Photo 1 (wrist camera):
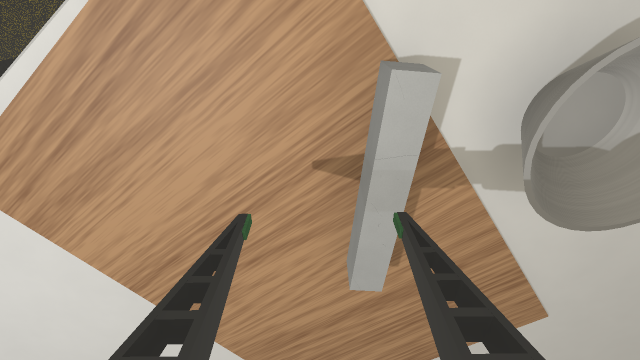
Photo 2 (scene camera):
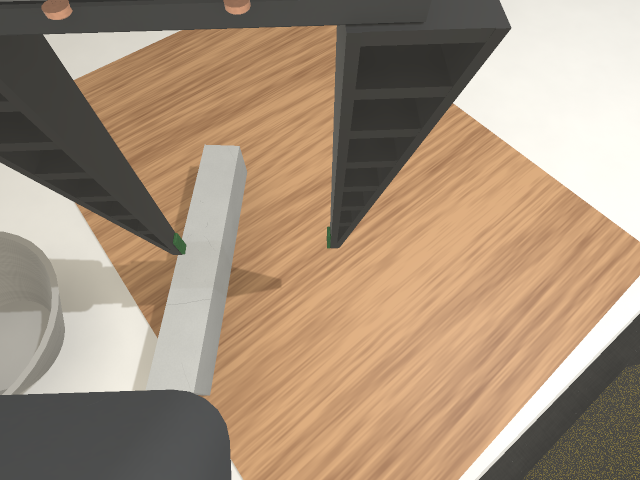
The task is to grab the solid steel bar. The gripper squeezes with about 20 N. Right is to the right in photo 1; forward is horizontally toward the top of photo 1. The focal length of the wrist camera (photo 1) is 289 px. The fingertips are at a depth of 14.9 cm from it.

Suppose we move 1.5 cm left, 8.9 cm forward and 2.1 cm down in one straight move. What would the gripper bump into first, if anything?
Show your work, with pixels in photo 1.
Path of the gripper's tip: [322, 217] to [287, 17]
Height above the table: 6.3 cm to 4.2 cm
Nothing is in the way.
Answer: Nothing
